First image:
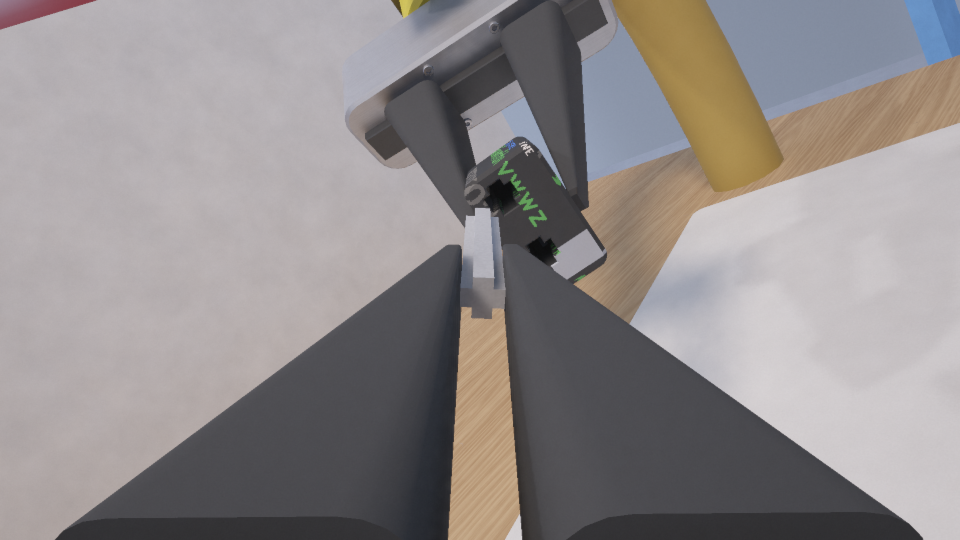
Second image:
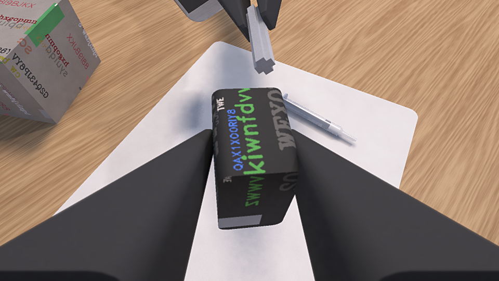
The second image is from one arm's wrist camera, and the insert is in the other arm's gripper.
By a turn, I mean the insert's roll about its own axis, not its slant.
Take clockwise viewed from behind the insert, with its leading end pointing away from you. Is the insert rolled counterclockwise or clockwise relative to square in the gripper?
Clockwise
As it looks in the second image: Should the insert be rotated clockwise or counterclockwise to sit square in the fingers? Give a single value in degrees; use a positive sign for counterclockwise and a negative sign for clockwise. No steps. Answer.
-3
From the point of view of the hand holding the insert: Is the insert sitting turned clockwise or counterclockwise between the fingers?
Clockwise
